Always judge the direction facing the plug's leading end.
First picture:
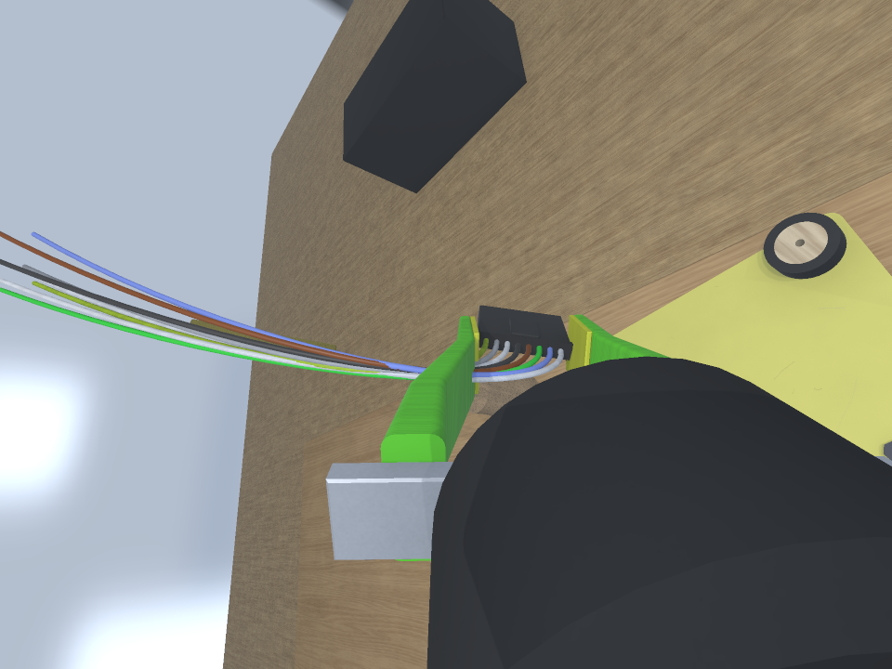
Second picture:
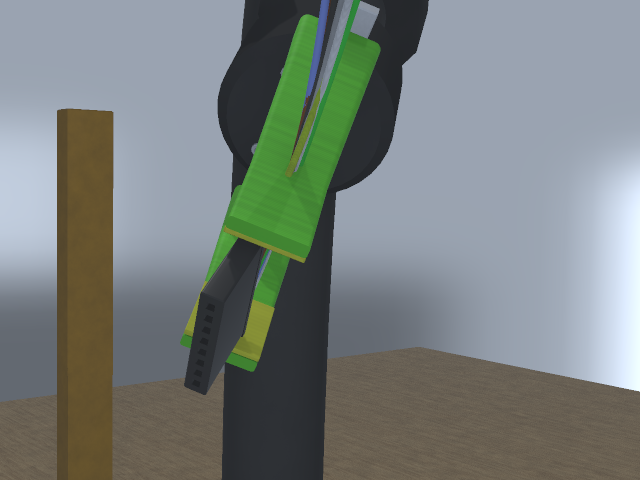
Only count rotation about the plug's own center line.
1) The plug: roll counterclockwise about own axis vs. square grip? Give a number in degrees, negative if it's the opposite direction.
7
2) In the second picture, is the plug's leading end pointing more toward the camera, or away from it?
Toward
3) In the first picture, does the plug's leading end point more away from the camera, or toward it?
Away
